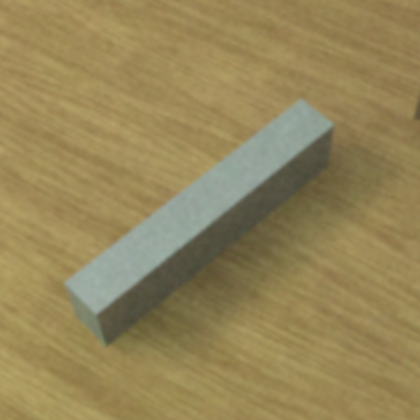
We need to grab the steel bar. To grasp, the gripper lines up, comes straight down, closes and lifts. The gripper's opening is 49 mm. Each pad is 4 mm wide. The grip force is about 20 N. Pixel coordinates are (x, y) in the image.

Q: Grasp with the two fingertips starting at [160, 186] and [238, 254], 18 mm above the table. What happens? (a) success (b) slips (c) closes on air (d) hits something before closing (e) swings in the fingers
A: a
